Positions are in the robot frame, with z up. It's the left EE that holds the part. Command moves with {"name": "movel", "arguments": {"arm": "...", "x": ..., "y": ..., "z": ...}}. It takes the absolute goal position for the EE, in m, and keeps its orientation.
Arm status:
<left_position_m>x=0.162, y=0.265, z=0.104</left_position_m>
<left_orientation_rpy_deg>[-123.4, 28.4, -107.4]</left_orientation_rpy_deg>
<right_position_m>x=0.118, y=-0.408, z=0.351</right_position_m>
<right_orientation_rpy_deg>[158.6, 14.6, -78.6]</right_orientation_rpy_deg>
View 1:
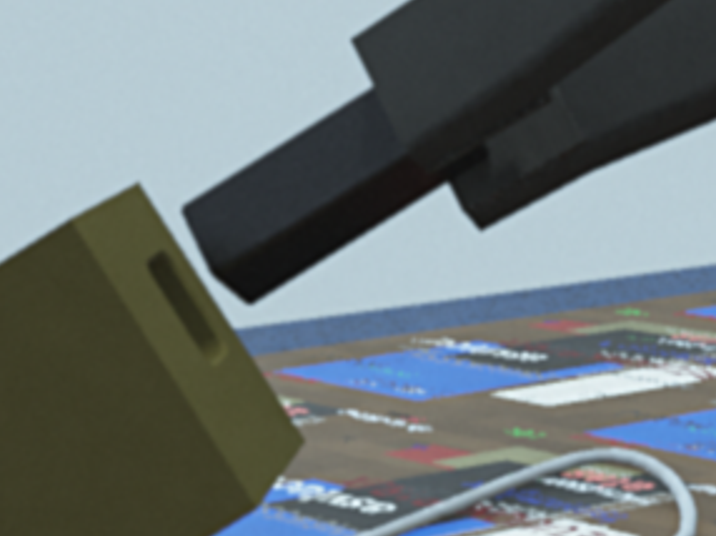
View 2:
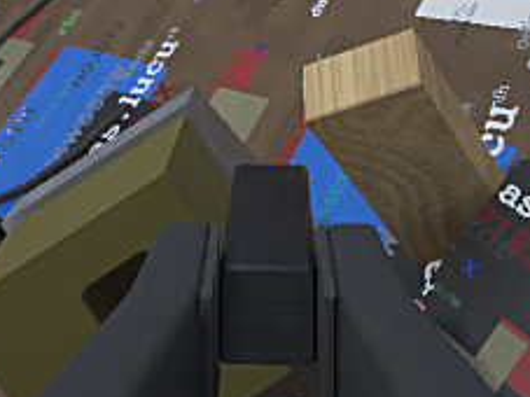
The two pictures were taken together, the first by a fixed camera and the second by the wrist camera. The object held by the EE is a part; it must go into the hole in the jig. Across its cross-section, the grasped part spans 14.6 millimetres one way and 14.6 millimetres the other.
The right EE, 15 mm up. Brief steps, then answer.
Now at x=0.118, y=-0.408, z=0.351
Move by x=0.000, y=0.000, z=0.015
x: 0.118 + 0.000 = 0.118
y: -0.408 + 0.000 = -0.408
z: 0.351 + 0.015 = 0.366
Answer: {"name": "movel", "arguments": {"arm": "right", "x": 0.118, "y": -0.408, "z": 0.366}}
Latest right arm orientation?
[158.6, 14.6, -78.6]
